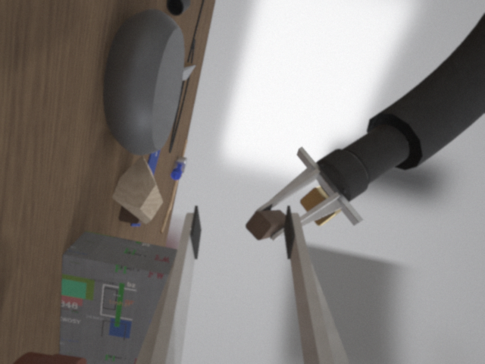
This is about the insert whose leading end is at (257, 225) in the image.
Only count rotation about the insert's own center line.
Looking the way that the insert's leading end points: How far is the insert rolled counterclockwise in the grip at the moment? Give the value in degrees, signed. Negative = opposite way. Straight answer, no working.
-11.6
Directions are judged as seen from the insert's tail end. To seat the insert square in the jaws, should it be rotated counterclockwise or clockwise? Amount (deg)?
Counterclockwise, 11.6°
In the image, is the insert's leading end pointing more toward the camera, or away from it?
Toward
